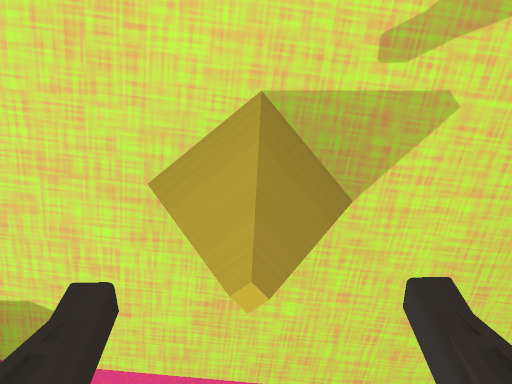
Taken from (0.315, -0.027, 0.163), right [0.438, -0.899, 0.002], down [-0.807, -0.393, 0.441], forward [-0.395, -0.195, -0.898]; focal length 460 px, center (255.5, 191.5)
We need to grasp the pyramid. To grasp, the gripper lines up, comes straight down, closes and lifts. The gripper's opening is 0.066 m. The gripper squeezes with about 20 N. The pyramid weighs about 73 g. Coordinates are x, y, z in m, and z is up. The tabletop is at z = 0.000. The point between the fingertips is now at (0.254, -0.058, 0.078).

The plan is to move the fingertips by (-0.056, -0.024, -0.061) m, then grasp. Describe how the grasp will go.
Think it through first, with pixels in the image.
Open fingertips: (170, 321) and (332, 318)
Their height above the table: 0.017 m
Way in: clear.
Between the pads: nothing. They close 0.016 m to the side of it.
Answer: The fingers miss it, and close on air.
